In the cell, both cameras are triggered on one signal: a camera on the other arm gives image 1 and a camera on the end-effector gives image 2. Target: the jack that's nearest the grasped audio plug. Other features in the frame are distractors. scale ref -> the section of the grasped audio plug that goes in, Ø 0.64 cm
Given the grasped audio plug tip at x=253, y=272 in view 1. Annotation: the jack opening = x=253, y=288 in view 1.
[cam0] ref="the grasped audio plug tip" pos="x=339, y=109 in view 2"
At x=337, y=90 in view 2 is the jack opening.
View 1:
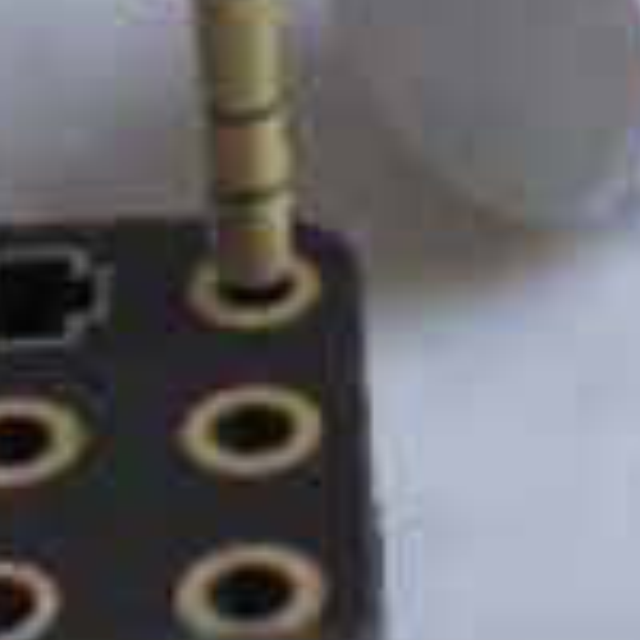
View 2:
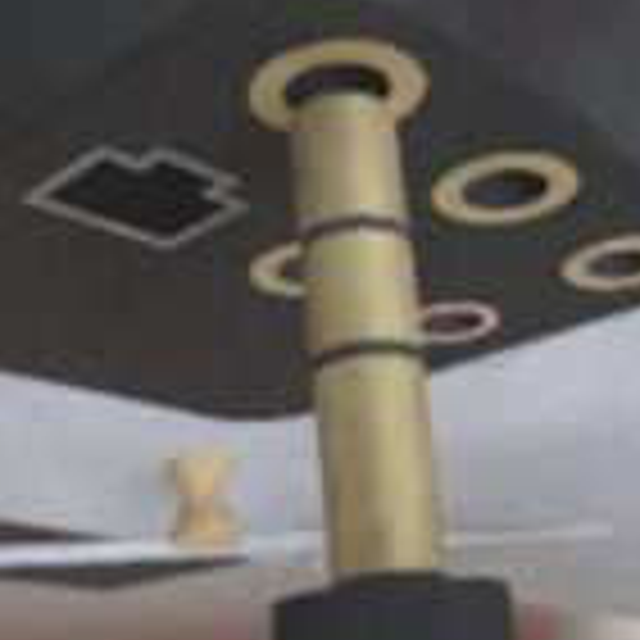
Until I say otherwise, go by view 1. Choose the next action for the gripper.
It's lined up and straight, so slide it straight in.
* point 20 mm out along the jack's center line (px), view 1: x=237, y=82
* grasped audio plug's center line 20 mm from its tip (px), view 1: x=237, y=65
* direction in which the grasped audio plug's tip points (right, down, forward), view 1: [-0.01, 0.80, 0.60]
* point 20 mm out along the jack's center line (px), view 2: x=369, y=393
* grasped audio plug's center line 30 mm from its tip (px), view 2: x=390, y=597
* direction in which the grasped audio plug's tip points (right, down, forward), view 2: [-0.08, -0.98, 0.17]
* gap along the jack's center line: 1.5 mm
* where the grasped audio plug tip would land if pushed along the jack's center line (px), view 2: x=337, y=89
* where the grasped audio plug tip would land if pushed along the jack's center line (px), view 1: x=254, y=287
